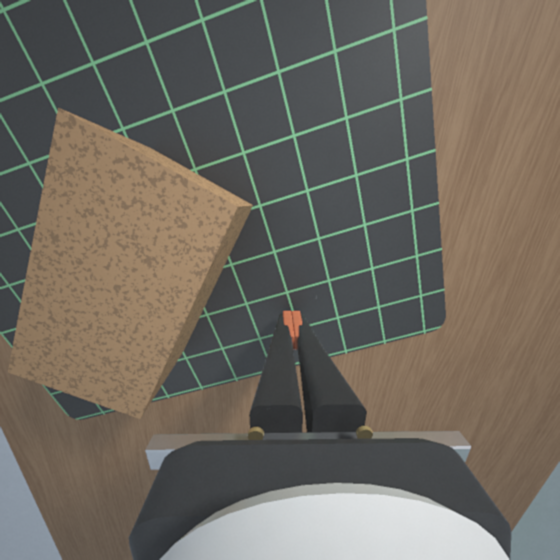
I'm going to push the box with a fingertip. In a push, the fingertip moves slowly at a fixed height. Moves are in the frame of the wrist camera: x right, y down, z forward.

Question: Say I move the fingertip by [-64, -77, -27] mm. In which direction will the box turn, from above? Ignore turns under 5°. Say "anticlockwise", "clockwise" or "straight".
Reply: anticlockwise

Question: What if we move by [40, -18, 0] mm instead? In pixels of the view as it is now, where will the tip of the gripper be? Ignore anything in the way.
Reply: [345, 292]

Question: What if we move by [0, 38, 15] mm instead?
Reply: [290, 360]

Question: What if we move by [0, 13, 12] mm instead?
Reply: [290, 330]

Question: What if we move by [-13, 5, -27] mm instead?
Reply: [272, 331]

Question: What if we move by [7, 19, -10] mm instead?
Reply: [301, 346]
